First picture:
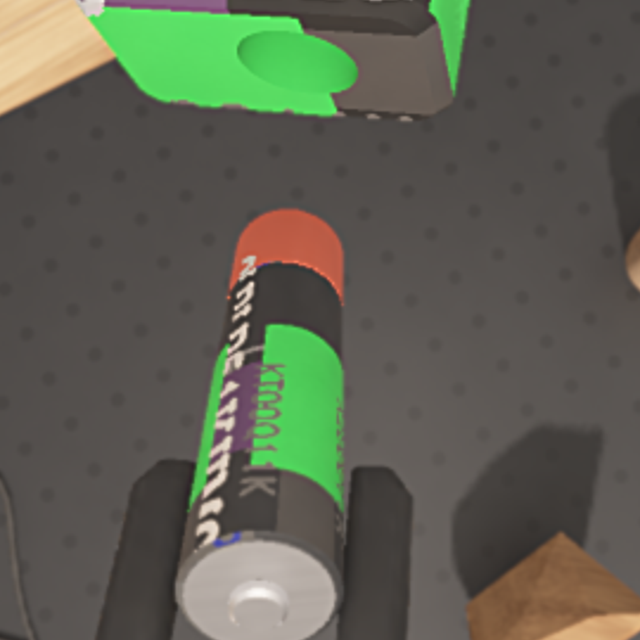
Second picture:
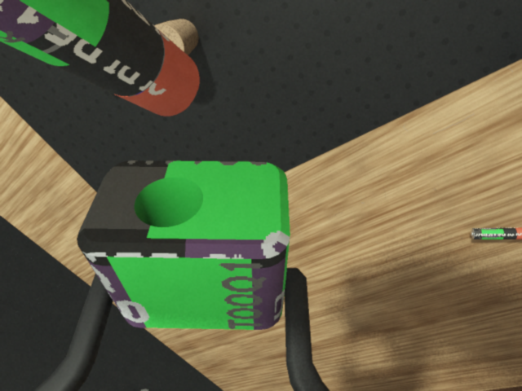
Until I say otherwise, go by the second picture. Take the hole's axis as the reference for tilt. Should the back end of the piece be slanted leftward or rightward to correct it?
It should be slanted rightward.

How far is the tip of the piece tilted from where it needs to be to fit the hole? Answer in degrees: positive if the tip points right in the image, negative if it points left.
+27°

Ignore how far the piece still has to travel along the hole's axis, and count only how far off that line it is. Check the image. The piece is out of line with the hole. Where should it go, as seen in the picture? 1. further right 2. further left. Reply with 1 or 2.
2

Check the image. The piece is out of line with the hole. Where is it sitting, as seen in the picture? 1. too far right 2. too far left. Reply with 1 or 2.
1

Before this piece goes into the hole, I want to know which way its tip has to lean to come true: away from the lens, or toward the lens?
Toward the lens

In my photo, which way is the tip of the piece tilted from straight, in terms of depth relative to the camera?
Away from the camera

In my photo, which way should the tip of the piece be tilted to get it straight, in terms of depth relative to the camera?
Toward the camera

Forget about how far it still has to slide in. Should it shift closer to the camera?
Yes
